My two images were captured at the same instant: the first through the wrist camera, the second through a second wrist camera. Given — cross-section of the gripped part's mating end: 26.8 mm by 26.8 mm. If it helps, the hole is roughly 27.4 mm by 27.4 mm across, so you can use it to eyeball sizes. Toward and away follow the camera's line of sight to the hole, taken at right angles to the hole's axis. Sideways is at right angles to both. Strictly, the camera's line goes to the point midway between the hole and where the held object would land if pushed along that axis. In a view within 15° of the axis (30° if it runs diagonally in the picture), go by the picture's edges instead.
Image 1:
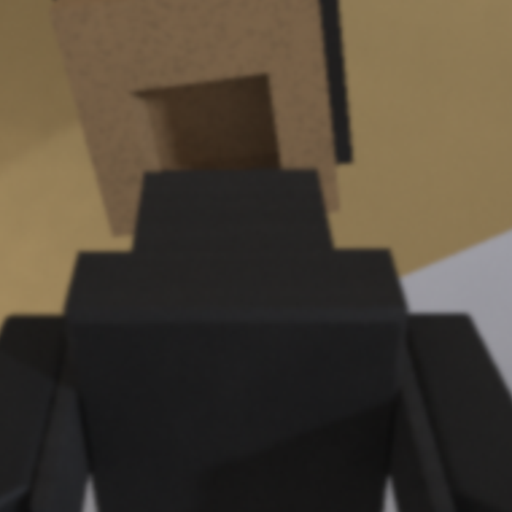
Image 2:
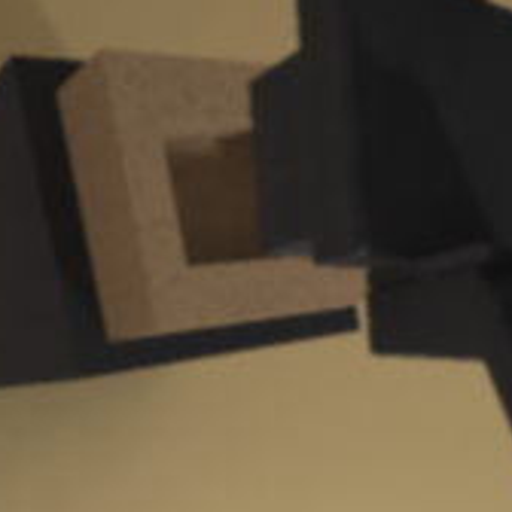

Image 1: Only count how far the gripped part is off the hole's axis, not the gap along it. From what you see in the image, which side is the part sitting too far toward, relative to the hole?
The right
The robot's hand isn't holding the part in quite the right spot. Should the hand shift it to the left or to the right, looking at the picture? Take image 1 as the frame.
It should shift it to the left.
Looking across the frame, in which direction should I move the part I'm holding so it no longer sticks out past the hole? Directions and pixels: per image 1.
To the left.
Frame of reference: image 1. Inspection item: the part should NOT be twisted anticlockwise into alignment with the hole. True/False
False
